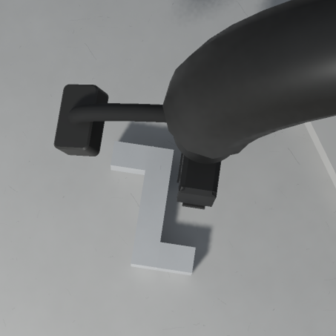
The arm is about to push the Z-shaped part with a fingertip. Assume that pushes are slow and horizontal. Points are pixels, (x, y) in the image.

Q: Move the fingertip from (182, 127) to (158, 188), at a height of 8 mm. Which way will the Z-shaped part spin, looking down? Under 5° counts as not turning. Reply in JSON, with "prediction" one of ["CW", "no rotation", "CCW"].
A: {"prediction": "no rotation"}
